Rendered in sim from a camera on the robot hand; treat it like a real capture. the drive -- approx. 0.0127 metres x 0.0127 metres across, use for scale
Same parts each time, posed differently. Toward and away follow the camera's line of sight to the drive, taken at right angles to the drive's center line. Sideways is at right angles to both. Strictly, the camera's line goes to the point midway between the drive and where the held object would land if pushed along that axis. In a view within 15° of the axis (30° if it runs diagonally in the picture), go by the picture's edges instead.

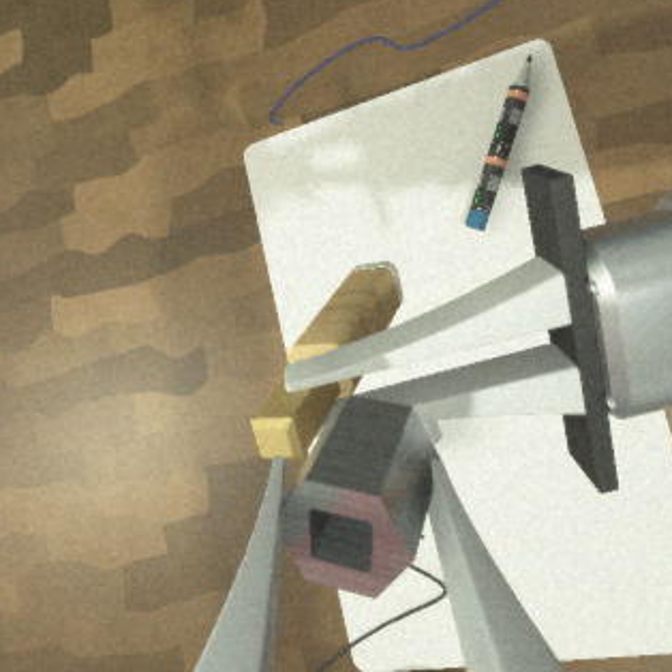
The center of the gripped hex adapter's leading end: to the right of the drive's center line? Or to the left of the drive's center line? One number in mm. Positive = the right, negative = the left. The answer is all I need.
23.4
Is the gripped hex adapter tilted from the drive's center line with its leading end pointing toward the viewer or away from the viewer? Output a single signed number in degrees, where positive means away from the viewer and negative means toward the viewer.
0
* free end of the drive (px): (274,443)
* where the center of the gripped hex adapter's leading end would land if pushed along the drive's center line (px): (379,445)
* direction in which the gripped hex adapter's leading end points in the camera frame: [0.34, -0.35, 0.87]

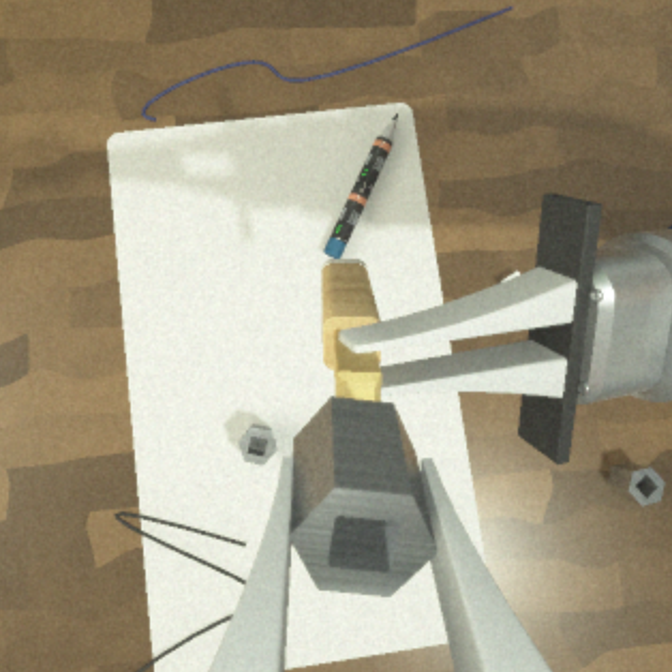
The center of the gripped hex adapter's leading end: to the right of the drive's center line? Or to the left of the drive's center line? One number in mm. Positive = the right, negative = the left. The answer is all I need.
-2.7
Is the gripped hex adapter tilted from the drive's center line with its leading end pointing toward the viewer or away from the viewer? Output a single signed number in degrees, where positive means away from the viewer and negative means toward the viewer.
-5
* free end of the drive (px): (359,395)
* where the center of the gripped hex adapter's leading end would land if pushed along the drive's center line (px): (349,397)
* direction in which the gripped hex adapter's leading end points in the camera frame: [0.02, -0.36, 0.93]

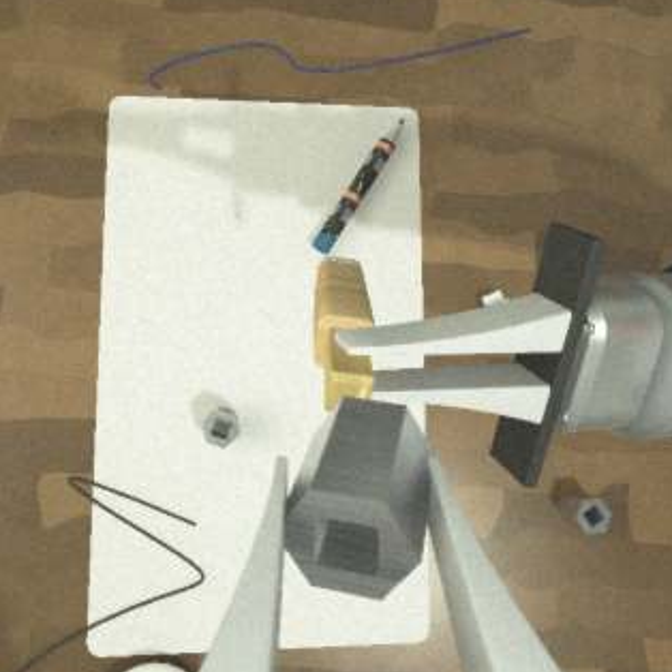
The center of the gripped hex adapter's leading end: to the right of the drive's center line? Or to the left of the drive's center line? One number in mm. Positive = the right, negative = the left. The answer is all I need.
4.7
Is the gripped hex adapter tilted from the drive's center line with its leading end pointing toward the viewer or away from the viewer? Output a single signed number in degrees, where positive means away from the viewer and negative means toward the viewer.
-5
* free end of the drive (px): (349,397)
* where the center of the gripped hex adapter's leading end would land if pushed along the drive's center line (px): (366,395)
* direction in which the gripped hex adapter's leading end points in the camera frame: [0.26, -0.40, 0.88]
